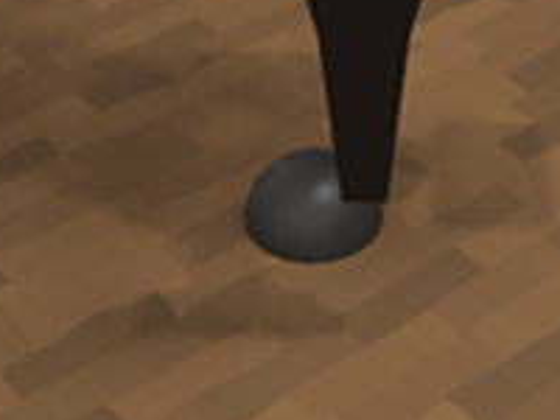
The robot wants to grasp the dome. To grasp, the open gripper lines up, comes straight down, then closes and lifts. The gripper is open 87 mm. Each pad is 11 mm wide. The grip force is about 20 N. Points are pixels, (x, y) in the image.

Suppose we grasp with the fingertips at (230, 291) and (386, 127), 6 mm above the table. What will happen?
It's held firmly, and lifts cleanly.
